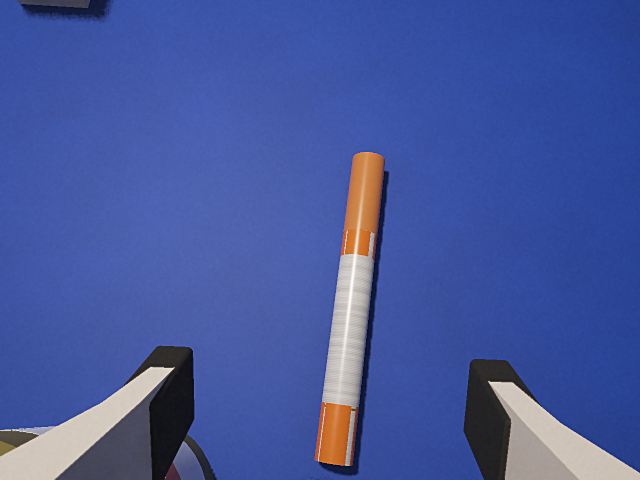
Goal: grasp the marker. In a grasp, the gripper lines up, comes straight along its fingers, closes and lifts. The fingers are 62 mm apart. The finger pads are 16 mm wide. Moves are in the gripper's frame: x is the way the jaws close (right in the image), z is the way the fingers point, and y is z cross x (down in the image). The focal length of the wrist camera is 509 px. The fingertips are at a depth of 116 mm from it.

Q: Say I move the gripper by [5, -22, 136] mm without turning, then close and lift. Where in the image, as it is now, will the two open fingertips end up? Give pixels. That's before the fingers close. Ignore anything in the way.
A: [280, 207] and [410, 211]

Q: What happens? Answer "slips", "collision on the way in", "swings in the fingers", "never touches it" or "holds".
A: holds
